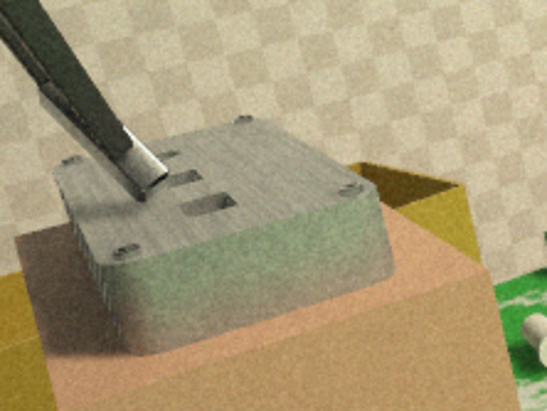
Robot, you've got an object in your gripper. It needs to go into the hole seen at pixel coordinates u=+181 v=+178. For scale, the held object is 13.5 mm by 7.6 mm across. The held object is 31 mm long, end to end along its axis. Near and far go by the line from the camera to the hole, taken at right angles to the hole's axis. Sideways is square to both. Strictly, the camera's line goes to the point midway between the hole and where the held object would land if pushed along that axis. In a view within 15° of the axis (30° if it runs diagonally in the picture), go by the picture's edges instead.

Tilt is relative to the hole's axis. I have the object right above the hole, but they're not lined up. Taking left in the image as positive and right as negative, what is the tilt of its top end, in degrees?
26°
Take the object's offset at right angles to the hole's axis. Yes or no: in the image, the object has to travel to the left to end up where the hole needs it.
No
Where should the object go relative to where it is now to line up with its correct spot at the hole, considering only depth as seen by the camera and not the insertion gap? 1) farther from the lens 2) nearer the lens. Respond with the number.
1
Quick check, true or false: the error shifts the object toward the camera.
True
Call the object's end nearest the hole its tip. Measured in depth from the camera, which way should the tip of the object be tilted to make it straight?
Away from the camera
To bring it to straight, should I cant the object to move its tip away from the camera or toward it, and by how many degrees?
Tip away from the camera, 20°
